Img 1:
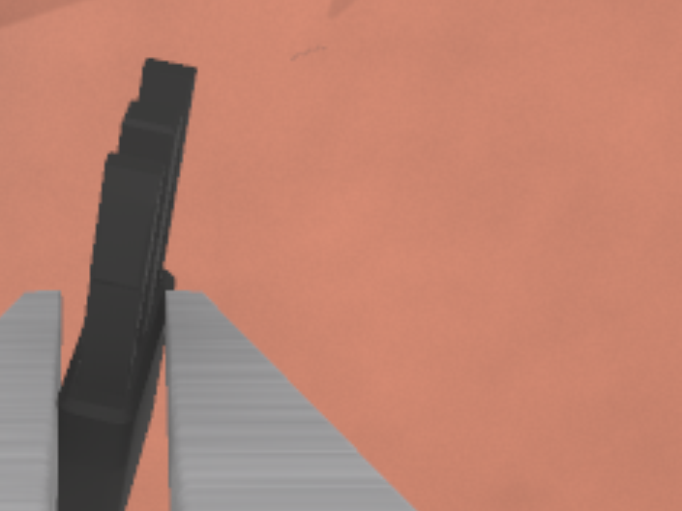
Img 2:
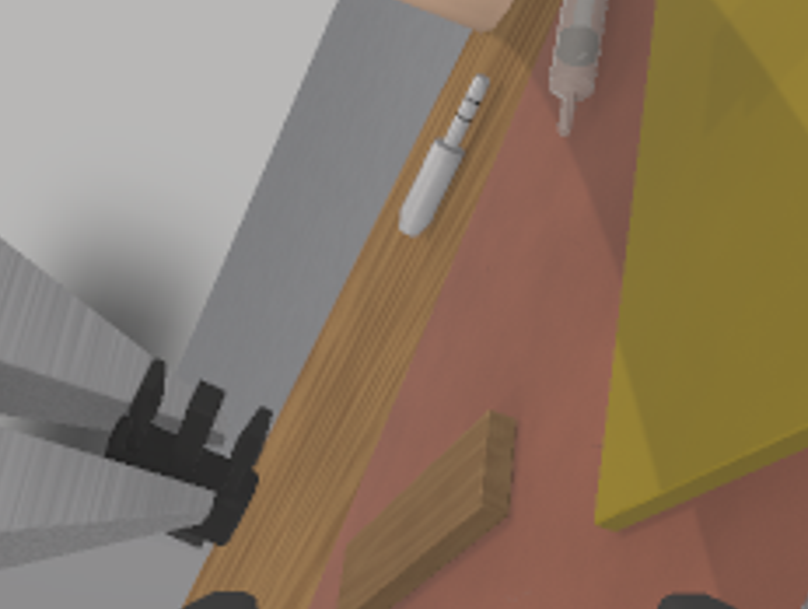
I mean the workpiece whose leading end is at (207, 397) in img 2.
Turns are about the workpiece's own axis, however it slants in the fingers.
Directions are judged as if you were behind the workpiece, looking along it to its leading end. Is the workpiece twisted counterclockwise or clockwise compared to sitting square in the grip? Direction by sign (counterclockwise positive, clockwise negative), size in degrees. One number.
12
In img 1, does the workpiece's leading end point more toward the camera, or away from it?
Toward
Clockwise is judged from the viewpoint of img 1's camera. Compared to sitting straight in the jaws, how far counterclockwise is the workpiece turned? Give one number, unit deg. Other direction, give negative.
-12
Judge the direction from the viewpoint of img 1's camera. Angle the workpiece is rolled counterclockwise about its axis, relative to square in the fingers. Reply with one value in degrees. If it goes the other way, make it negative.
-12
